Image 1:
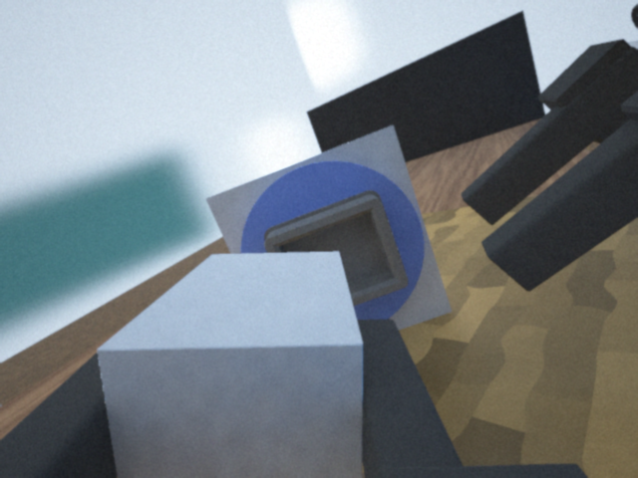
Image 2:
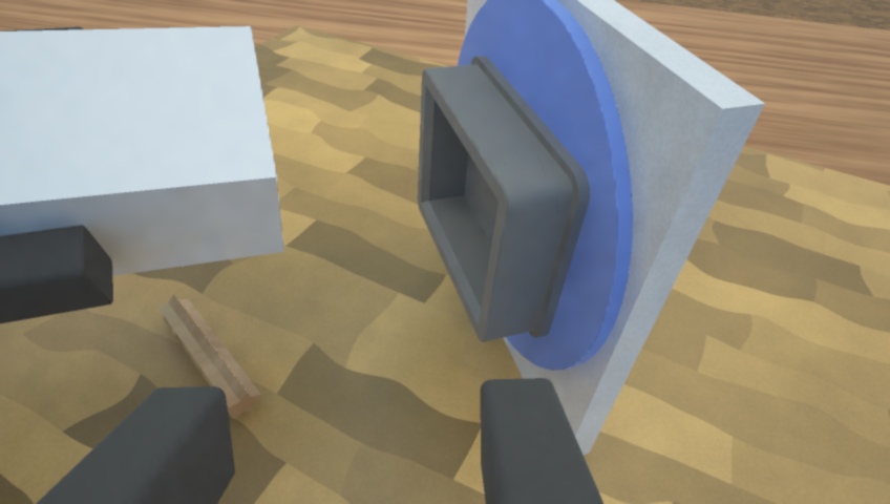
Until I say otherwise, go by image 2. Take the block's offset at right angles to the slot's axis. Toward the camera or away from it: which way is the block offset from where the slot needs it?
Away

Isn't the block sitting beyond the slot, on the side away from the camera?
Yes

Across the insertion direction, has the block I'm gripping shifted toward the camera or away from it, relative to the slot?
It has shifted away from the camera.

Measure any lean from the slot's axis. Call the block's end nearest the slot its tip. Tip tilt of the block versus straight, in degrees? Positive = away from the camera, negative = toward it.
+2°

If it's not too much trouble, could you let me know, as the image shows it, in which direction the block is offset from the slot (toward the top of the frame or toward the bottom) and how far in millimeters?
Toward the top of the frame, 21 mm

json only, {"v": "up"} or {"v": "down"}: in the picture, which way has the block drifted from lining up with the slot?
{"v": "up"}

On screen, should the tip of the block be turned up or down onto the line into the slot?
up

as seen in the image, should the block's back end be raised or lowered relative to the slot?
it should be lowered.
